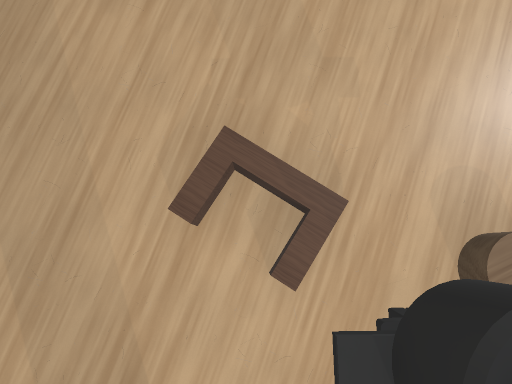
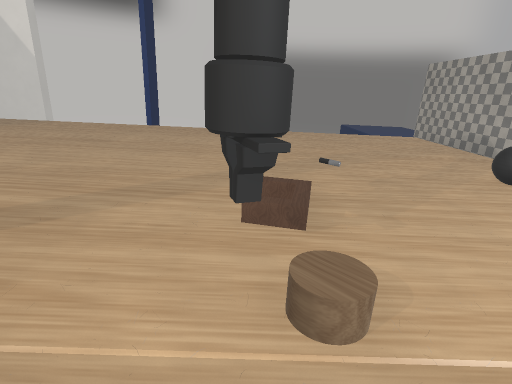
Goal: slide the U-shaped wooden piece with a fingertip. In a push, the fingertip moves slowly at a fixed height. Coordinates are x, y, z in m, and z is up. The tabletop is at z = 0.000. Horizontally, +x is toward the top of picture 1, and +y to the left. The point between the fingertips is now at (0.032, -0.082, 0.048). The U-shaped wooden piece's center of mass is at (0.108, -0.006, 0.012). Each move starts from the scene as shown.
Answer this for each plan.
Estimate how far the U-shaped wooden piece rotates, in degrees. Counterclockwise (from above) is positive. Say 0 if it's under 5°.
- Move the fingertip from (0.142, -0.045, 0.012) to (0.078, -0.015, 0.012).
-46
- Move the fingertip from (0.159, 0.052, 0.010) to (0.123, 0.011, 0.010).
0
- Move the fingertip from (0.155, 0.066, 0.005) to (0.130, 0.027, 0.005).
0
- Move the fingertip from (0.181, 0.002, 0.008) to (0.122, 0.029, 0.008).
31
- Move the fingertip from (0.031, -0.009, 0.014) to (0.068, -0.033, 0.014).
23
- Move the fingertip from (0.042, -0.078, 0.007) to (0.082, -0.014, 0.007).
-17
